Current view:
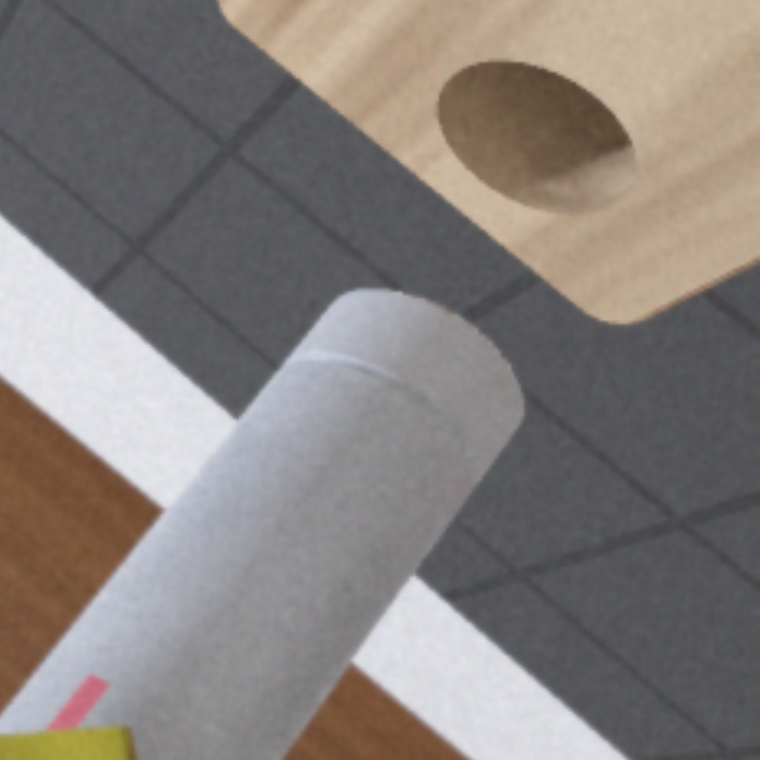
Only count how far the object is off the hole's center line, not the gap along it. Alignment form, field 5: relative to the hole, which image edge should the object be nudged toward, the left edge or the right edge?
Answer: Left edge
